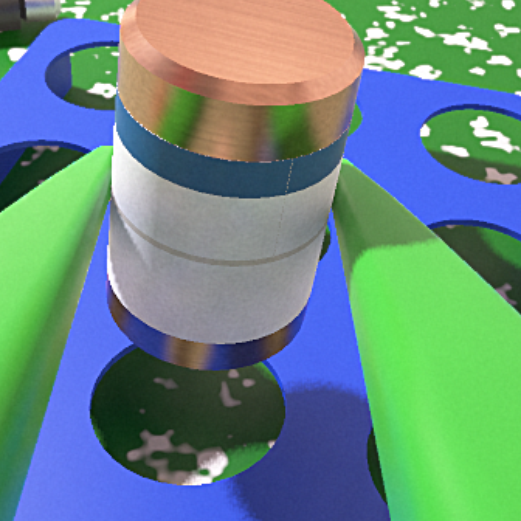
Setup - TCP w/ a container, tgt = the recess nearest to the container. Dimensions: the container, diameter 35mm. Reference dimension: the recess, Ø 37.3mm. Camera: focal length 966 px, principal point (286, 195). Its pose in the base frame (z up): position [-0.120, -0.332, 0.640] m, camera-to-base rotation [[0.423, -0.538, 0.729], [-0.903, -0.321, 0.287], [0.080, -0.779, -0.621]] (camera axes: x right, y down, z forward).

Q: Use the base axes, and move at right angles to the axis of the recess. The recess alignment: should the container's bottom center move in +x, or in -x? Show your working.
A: Move right ≈ -2.6 mm, along [0.47, -0.88, 0.00]
Move away from the camera ≈ -1.9 mm, along [0.88, 0.47, 0.00]
x: -2.6 × 0.47 + -1.9 × 0.88 = -2.9 mm
So: -x
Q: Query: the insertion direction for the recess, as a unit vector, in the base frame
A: [0.00, 0.00, -1.00]
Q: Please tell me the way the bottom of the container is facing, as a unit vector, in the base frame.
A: [-0.03, 0.07, -1.00]
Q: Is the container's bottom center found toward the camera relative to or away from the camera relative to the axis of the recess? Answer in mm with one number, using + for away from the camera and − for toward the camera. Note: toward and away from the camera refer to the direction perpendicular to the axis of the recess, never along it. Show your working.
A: Bottom at (206, 301), recess at (188, 401)
Gap along the axis ≈ 25.0 mm
Pushed straight in, it lands at (202, 393)
Its miss has a component of 7.8 px away from the camera
Scale that way ≈ 4.12 px/mm
Offset = 7.8 / 4.12 = 1.9 mm
So: 1.9
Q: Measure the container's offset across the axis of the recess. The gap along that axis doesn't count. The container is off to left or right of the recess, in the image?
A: Right
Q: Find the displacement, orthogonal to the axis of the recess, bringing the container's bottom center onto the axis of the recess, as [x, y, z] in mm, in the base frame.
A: [-2.9, 1.4, 0.0]
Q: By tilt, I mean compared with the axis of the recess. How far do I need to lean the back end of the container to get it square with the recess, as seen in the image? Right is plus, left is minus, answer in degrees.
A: -4°
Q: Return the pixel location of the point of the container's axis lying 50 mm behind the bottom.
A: (241, 57)
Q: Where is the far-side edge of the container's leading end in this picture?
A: (207, 242)
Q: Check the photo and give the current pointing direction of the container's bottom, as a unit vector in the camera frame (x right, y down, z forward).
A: [-0.15, 0.77, 0.62]
